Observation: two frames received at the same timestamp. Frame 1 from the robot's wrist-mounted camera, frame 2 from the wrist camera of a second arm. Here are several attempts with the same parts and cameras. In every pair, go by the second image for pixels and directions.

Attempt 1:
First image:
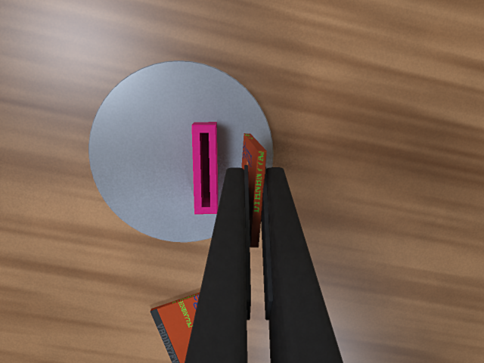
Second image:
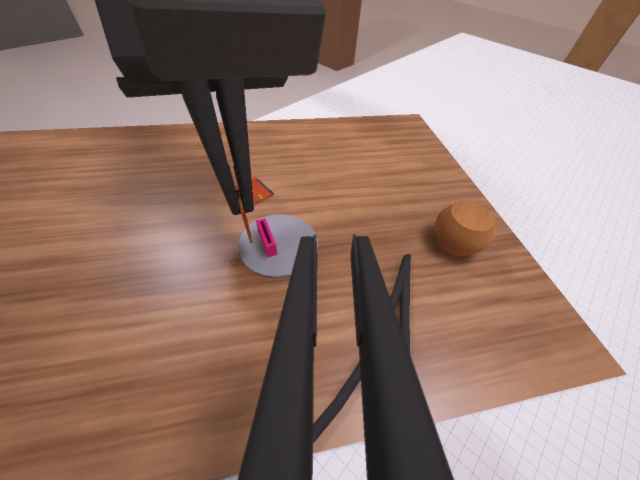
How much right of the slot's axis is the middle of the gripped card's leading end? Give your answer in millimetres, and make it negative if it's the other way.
-12.4
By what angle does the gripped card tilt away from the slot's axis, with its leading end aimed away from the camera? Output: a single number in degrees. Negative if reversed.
-2
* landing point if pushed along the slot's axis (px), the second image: [250, 236]

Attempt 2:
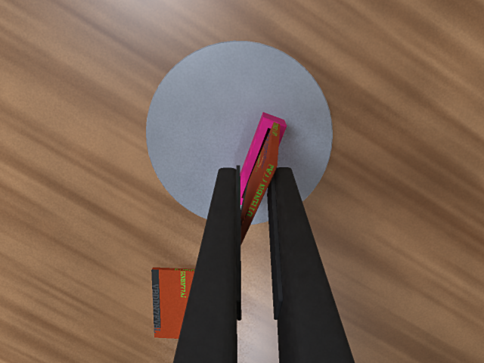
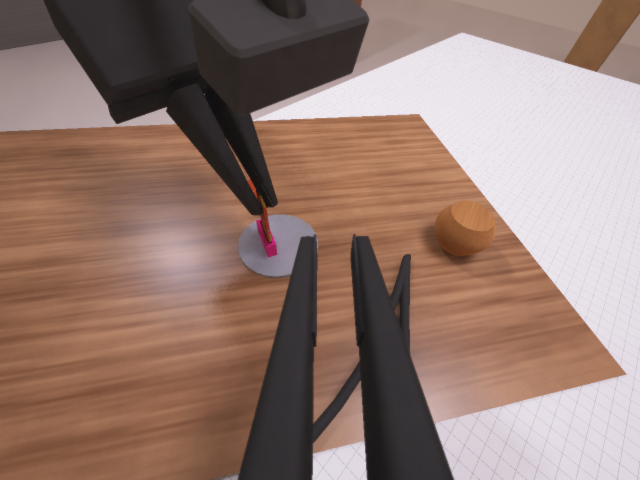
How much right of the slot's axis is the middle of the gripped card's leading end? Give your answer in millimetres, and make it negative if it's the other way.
0.6
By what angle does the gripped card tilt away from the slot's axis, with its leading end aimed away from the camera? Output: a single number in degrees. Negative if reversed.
-9
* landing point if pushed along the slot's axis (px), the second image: [267, 234]
